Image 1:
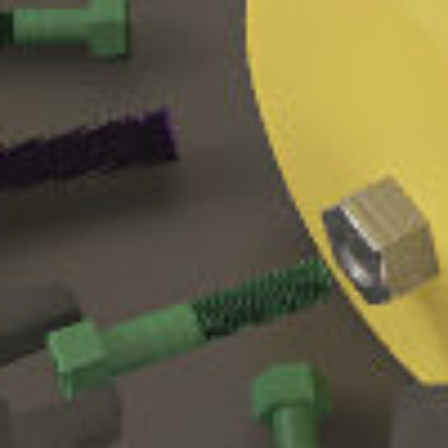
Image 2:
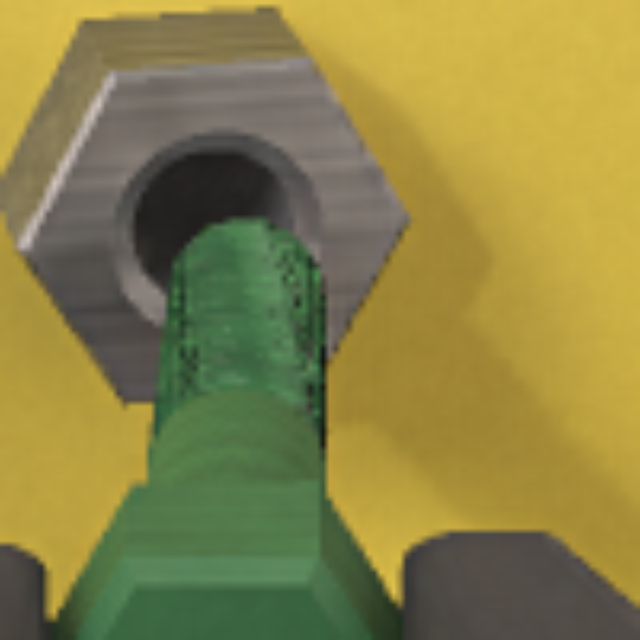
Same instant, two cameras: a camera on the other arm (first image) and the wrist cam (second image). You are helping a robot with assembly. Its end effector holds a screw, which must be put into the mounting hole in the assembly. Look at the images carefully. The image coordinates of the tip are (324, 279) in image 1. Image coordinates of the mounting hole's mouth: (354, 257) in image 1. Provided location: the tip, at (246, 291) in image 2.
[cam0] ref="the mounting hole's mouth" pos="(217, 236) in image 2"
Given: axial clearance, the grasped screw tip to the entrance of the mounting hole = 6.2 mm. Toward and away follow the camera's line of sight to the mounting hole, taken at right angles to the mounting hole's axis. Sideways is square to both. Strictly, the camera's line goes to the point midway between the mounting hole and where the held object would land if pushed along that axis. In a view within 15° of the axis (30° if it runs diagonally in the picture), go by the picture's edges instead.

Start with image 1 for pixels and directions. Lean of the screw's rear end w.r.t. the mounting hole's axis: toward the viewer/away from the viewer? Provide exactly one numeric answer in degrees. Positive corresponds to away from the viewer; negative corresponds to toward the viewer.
5

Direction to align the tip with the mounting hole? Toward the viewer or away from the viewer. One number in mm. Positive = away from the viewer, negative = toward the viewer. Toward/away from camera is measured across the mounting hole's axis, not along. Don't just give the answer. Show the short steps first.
Image 1: tip at (324, 279), mounting hole at (354, 257)
Image 2: tip at (246, 291), mounting hole at (217, 236)
Let g be the gap along the axis, d the offset away from image 1's camera, and s the offset downward in image 1
s ≈ 0.7 mm
In image 1 it looks 6.0 mm out along the axis: 0.94 g + 0.34 d = 6.0
In image 2 it looks -0.1 mm across the axis (right is positive): -0.78 d + 0.63 s = -0.1
Solving: g = 6.1 mm, d = 0.7 mm
Answer: -0.7

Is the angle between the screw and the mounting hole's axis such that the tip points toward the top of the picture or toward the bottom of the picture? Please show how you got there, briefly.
Tip at (324, 279)
30 mm back along its center line: (154, 337)
If it were straight, that would be at (171, 366)
The difference has a component of 33.6 px toward the top of the picture
At about 6.16 px/mm, that's 33.6 / 6.16 = 5.5 mm
Its rear end leans asin(5.5 / 30) = 11° that way, so its tip points toward the bottom of the picture
Answer: Down

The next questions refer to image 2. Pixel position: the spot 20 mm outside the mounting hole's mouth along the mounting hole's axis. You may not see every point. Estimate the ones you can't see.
(293, 373)

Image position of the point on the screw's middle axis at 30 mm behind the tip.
(233, 534)

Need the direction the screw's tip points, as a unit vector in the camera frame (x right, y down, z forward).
[0.01, -0.44, 0.90]

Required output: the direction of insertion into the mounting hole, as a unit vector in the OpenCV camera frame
[-0.19, -0.43, 0.88]

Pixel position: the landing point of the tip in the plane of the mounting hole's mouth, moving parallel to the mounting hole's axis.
(224, 252)

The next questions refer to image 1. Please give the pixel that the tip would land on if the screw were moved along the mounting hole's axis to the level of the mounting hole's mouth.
(355, 261)
